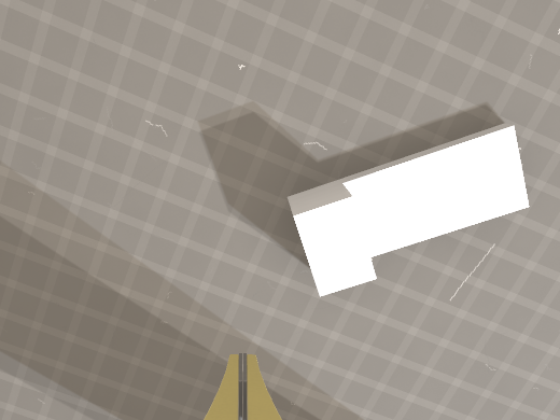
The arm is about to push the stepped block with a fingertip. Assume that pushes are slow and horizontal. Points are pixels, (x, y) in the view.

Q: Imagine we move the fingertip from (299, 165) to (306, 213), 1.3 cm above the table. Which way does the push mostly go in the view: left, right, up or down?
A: down

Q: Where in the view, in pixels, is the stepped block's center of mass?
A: (376, 216)

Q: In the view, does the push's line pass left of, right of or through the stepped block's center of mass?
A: Left of it

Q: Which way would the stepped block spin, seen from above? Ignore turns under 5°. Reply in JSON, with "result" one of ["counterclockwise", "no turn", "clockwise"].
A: {"result": "counterclockwise"}
